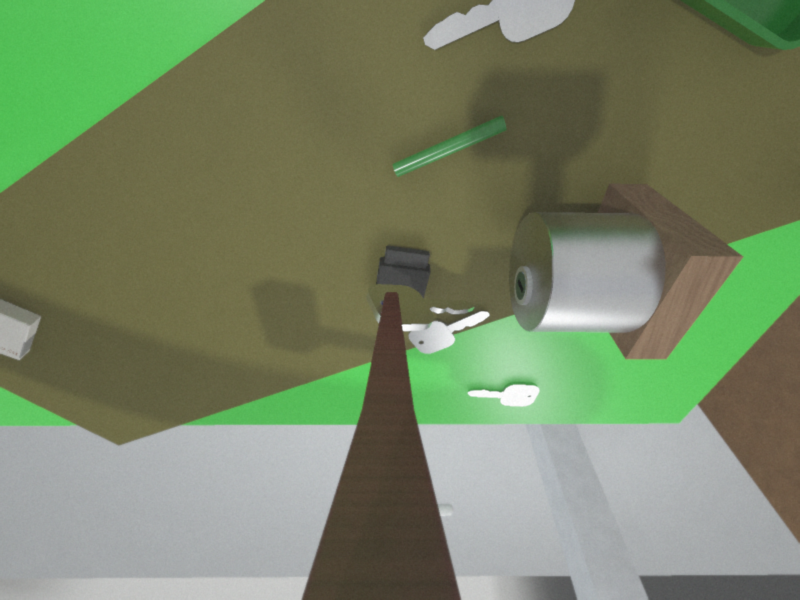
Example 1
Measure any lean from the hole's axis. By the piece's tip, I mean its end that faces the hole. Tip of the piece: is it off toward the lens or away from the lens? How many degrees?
Away from the lens, 29°
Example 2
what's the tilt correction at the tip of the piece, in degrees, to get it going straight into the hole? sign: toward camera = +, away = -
+29°
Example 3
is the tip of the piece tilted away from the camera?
yes
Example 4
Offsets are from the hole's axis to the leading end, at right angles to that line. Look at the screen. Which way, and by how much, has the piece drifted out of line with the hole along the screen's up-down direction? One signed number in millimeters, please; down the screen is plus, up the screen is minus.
+10.9 mm
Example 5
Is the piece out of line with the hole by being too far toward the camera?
No
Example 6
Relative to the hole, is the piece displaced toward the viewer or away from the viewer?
Away from the viewer
